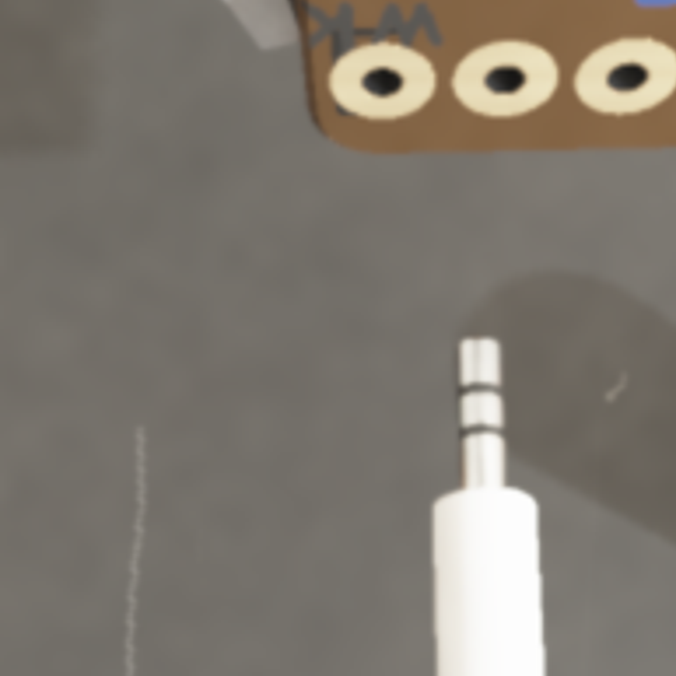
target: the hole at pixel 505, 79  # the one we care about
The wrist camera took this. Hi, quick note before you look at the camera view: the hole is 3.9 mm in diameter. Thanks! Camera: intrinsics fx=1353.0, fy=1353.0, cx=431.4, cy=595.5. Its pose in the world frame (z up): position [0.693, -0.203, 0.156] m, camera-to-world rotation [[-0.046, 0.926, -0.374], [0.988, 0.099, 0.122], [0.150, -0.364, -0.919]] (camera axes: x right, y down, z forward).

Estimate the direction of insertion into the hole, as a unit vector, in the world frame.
[-1.00, -0.08, 0.02]
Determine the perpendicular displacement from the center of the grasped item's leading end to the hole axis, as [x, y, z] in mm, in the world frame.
[-0.3, 3.8, -0.5]
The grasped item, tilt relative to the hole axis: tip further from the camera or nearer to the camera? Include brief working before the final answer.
If it were straight, the grasped item would be seen about 59° from end-on
It's seen about 62° from end-on
Its back end leans 62 - 59 = 3° further from the camera, so its tip points nearer to the camera
So: nearer
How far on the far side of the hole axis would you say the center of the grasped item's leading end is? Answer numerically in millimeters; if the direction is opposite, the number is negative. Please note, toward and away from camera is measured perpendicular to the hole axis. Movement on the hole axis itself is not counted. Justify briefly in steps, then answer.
Tip at (477, 343), hole at (505, 79)
Gap along the axis ≈ 26.9 mm
Pushed straight in, it lands at (463, 71)
Its miss has a component of 11.4 px nearer to the camera
Scale that way ≈ 8.14 px/mm
Offset = 11.4 / 8.14 = 1.4 mm
So: -1.4
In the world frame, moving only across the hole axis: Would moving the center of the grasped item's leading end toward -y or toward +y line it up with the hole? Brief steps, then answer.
Move to the right ≈ 3.6 mm, along [-0.08, 0.97, 0.23]
Move further from the camera ≈ 1.4 mm, along [-0.03, 0.23, -0.97]
y: 3.6 × 0.97 + 1.4 × 0.23 = 3.8 mm
So: +y
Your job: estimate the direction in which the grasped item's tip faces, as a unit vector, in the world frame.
[-0.99, -0.08, 0.06]
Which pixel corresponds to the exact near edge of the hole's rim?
(504, 64)
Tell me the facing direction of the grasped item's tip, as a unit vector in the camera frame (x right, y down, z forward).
[-0.02, -0.95, 0.31]
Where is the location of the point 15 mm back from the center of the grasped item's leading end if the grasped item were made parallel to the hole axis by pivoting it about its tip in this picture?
(486, 516)
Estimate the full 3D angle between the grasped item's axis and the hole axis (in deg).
3
